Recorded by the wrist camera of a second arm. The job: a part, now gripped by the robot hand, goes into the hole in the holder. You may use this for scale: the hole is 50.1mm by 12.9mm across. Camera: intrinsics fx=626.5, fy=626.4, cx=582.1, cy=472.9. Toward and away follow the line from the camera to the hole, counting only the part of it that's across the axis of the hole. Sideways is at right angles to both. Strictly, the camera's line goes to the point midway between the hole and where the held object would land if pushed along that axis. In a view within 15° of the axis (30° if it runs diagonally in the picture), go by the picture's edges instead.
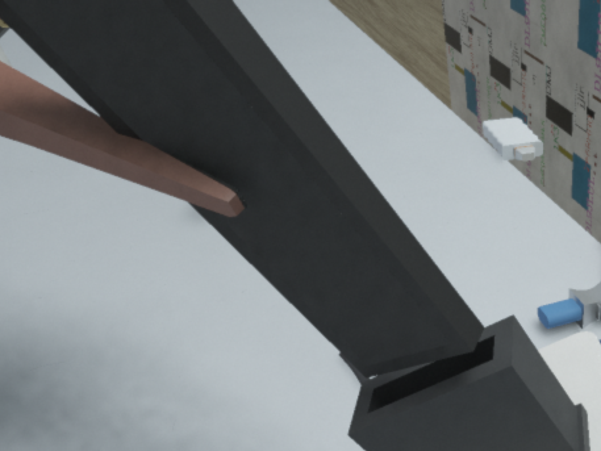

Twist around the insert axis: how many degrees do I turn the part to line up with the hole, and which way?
18°, counterclockwise

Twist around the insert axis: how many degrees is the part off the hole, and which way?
18°, clockwise

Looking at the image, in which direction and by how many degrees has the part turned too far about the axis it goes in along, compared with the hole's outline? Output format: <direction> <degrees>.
clockwise 18

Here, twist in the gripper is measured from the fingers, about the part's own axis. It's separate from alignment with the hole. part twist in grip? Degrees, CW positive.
-18°

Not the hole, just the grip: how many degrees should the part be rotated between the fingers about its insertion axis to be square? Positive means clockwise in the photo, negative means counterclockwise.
18°

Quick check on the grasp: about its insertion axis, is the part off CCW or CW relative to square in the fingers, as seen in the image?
CCW

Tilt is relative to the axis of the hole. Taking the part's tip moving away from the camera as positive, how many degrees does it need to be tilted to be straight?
2°

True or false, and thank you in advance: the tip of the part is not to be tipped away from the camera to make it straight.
False

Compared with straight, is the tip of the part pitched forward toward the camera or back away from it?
The tip is pitched forward toward the camera.

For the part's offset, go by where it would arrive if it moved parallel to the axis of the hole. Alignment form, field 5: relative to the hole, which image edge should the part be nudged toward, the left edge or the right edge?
Left edge
